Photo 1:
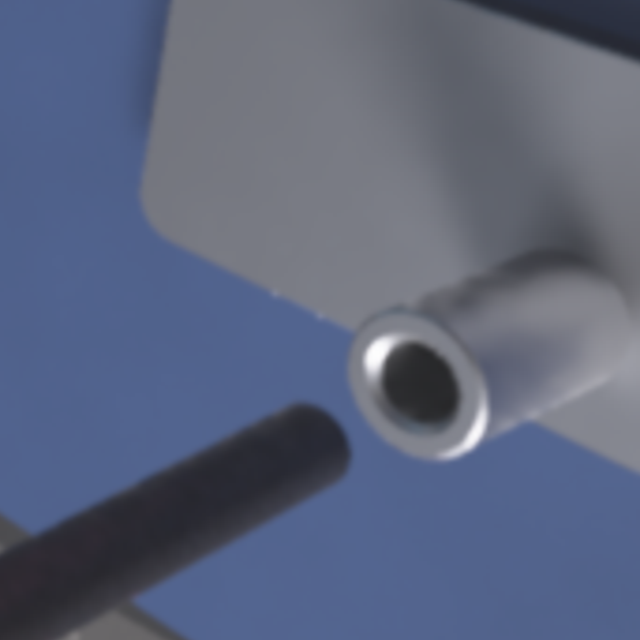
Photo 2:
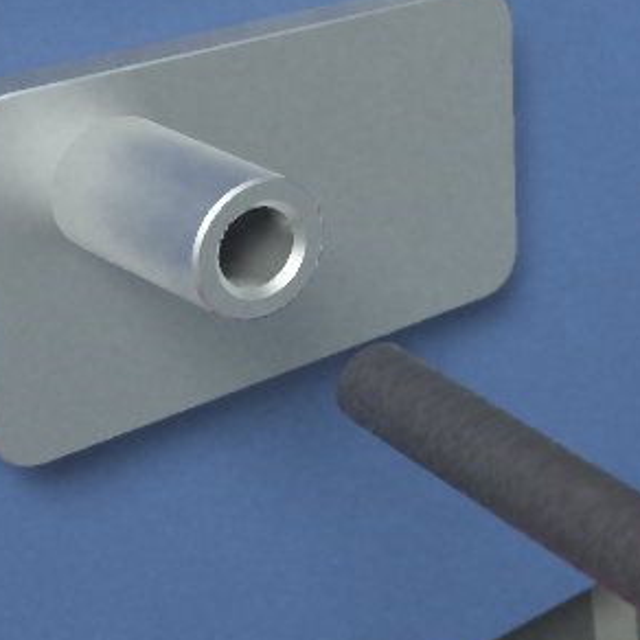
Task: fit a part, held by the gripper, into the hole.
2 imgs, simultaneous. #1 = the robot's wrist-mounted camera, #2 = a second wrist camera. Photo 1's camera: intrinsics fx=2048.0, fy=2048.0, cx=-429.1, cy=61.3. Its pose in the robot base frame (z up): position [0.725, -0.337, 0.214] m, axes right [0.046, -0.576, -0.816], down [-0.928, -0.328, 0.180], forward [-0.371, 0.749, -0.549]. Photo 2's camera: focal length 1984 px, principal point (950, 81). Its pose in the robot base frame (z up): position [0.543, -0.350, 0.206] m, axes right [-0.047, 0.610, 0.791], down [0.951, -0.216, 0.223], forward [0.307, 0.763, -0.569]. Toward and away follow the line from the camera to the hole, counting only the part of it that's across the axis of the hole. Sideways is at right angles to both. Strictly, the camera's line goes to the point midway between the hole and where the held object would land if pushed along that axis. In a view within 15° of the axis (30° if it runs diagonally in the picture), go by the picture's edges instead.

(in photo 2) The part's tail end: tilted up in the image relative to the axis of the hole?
No
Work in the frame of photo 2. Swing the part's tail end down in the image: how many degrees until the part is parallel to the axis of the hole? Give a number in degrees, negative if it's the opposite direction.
-4
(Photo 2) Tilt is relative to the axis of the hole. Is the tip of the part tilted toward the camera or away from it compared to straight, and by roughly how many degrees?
Away from the camera, 2°
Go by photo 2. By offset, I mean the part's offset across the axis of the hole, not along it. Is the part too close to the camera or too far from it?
Too close
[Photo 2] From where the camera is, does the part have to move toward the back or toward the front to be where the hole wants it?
back
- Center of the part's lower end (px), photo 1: (310, 444)
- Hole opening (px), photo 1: (412, 385)
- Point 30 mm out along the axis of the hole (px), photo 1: (216, 473)
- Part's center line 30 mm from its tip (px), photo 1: (105, 555)
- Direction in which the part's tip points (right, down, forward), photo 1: [0.77, -0.18, 0.61]
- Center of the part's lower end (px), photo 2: (373, 382)
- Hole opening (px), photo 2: (261, 250)
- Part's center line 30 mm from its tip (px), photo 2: (577, 511)
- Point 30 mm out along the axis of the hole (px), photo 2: (455, 338)
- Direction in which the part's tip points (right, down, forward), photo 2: [-0.74, -0.26, 0.62]
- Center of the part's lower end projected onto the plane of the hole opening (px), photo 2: (217, 304)
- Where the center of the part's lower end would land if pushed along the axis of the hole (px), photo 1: (471, 371)
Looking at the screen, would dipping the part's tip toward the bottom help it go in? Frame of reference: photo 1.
Yes
